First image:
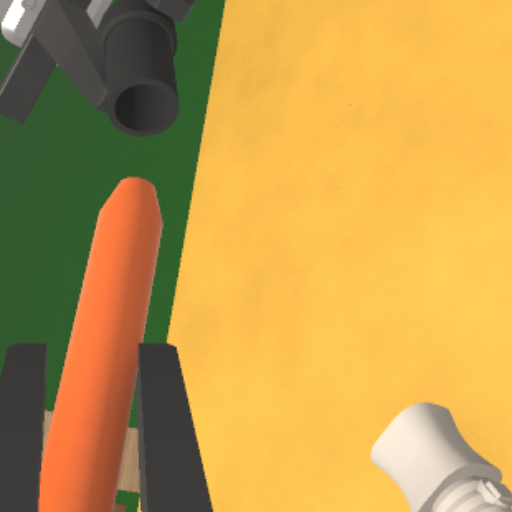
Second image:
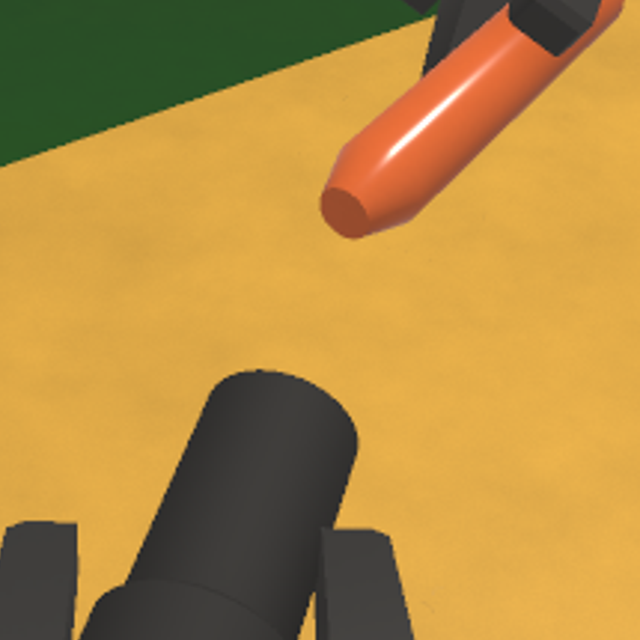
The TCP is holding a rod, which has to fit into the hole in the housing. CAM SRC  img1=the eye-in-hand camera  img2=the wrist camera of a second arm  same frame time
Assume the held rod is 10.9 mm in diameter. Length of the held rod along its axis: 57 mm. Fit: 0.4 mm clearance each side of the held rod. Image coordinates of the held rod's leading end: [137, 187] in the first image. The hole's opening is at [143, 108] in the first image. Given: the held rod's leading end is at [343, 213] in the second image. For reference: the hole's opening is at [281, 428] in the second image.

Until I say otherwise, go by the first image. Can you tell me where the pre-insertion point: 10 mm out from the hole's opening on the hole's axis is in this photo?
[145, 138]

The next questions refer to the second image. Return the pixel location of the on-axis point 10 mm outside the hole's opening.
[309, 353]

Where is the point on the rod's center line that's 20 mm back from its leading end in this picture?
[441, 123]

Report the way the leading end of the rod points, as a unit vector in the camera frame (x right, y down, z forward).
[-0.59, 0.47, -0.66]

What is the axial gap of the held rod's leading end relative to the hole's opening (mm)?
27

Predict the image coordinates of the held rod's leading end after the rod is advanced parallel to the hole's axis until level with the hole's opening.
[270, 398]

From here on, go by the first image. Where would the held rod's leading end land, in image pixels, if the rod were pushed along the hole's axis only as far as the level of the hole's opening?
[132, 96]

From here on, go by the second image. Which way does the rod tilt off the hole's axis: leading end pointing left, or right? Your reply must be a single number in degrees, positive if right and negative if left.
-19

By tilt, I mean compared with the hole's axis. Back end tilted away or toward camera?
toward

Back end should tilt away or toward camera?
away

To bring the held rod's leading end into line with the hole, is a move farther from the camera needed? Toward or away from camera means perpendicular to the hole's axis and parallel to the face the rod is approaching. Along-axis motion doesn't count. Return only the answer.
Yes

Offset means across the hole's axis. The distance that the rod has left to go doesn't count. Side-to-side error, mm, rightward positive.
-2 mm

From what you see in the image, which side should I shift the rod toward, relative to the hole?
The right
